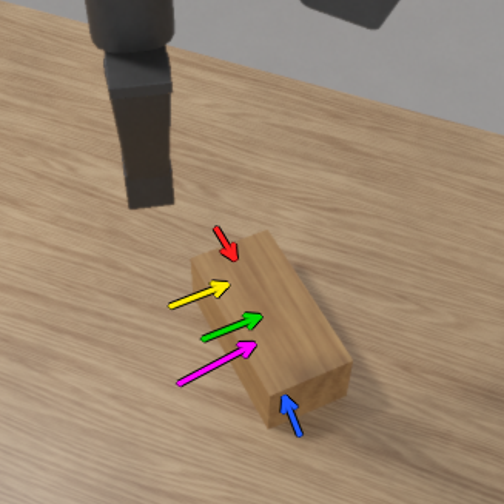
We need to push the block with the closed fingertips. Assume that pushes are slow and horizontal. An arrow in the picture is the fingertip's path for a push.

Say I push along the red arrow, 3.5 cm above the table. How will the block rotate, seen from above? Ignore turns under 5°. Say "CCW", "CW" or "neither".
neither
